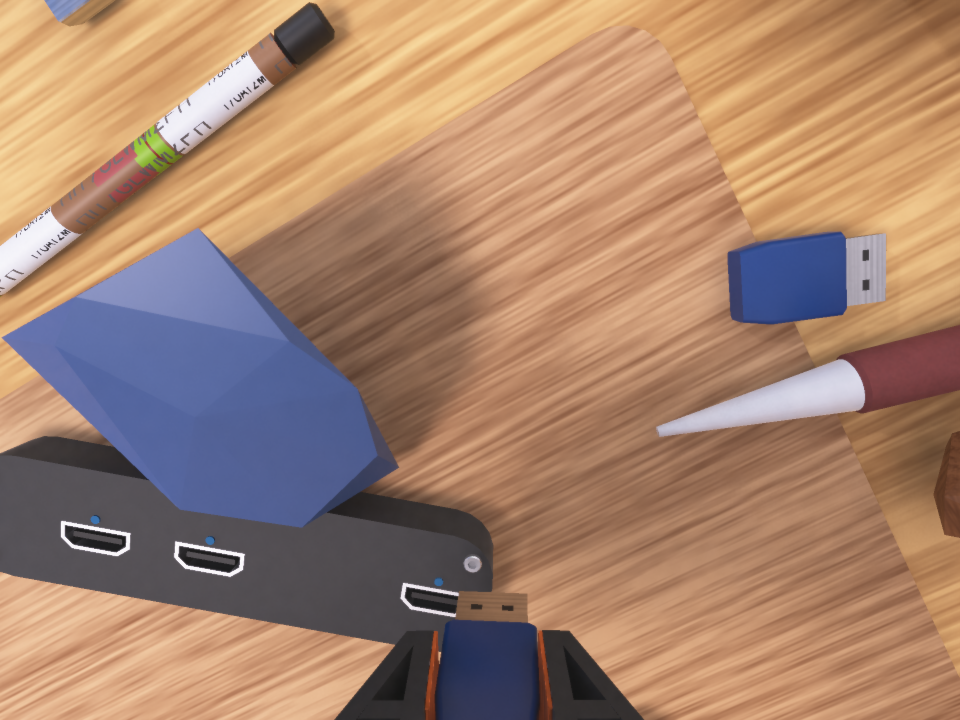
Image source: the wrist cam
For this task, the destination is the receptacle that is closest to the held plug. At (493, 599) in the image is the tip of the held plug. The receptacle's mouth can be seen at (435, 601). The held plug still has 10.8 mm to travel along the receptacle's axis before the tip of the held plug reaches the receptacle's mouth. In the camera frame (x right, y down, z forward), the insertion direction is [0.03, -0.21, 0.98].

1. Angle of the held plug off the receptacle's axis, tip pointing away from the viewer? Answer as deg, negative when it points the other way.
-10
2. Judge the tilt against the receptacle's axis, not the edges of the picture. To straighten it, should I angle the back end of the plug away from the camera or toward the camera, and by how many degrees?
Toward the camera, 10 degrees
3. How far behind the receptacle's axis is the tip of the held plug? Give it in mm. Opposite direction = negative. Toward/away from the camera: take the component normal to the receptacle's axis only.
-9.3
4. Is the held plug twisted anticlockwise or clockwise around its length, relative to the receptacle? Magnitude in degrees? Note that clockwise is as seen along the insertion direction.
Anticlockwise, 11°
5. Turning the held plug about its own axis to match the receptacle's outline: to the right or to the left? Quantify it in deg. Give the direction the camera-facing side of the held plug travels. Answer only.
Right, 11°
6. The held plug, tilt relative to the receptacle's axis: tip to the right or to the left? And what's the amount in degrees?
Right, 1°
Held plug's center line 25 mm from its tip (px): (486, 714)
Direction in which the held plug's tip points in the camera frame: [0.06, -0.36, 0.93]
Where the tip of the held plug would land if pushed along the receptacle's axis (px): (493, 570)
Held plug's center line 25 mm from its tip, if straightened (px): (491, 695)
